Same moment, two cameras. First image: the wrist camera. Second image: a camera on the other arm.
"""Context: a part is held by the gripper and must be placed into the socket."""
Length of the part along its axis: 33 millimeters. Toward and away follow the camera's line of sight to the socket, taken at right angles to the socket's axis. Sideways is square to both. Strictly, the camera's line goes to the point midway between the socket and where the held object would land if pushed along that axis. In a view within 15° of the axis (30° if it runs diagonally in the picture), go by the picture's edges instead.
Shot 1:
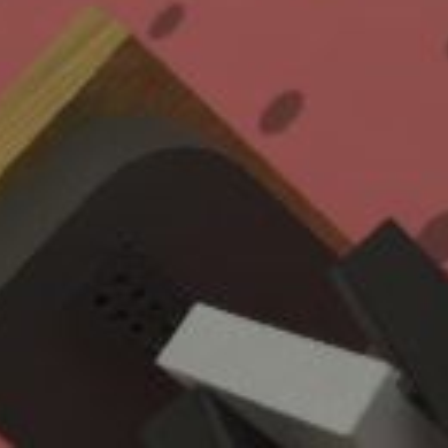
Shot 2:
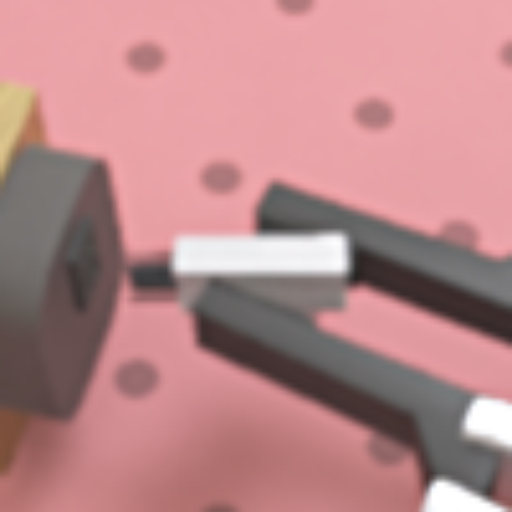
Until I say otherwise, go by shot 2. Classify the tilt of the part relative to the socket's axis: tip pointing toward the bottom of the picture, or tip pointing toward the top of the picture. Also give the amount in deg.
12.9° down

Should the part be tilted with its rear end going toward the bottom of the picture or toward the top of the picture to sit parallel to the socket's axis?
Down

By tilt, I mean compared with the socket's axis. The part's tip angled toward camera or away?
toward

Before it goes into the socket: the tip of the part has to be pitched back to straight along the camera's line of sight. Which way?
Away from the lens

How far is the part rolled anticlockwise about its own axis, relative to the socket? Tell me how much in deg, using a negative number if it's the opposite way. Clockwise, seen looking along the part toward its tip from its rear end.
0.0

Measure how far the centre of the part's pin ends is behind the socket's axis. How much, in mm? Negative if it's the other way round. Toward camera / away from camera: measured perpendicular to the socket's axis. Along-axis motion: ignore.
0.5
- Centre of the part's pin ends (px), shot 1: (165, 346)
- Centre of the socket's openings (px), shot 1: (138, 313)
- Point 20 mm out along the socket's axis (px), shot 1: (228, 411)
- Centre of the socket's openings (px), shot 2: (89, 265)
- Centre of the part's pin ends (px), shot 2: (126, 277)
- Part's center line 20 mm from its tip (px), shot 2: (261, 276)
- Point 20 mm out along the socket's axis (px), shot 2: (218, 293)
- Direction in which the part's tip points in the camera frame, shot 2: [-1.00, 0.02, -0.06]
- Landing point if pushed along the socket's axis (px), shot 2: (89, 269)
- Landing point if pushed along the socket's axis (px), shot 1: (141, 319)

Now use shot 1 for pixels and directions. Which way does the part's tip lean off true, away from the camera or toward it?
Away
